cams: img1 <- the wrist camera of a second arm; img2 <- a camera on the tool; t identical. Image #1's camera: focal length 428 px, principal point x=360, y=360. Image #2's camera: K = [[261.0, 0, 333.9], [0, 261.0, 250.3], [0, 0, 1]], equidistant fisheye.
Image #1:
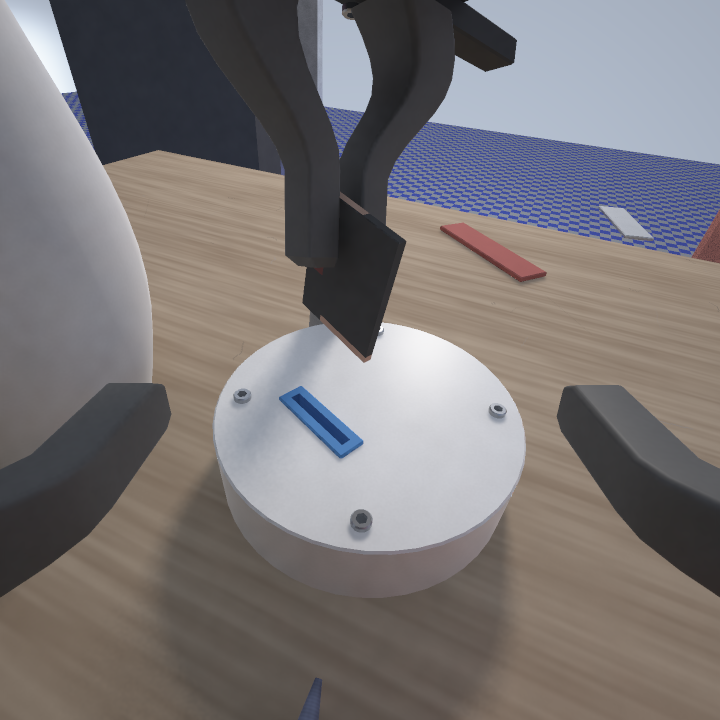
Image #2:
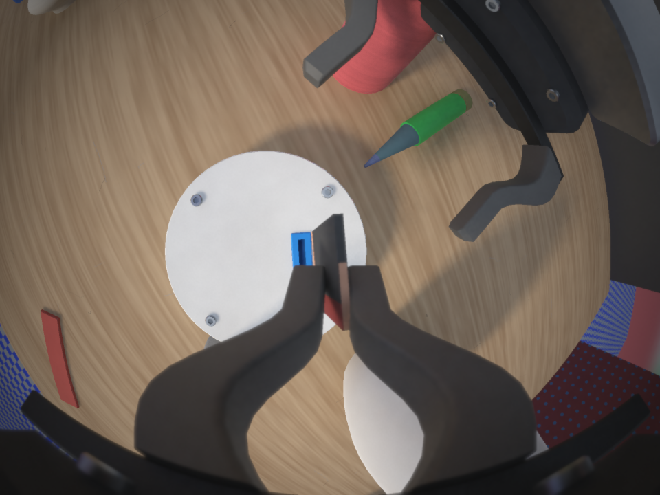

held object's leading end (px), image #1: x=334, y=330
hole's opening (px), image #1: x=319, y=417
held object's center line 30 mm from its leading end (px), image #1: x=357, y=218
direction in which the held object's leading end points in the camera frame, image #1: [-0.19, 0.67, 0.72]
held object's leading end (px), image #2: x=317, y=268
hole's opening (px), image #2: x=302, y=266
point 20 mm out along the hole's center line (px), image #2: x=309, y=276
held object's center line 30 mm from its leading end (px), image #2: x=340, y=272
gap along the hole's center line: 36 mm
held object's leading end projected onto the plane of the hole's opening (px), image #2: x=302, y=252
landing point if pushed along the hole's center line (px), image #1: x=331, y=430
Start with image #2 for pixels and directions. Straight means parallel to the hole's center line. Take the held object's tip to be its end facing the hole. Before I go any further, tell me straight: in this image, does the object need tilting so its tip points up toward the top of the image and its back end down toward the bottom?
Yes
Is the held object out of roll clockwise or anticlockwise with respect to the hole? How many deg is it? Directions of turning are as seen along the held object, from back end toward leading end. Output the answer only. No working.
0 degrees
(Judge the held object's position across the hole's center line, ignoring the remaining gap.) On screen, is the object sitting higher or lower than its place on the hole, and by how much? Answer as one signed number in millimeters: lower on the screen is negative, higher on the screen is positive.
+7 mm
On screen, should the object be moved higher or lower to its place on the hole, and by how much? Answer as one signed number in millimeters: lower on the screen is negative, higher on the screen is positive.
-7 mm
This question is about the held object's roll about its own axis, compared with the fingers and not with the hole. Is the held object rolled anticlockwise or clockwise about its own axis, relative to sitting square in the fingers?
anticlockwise
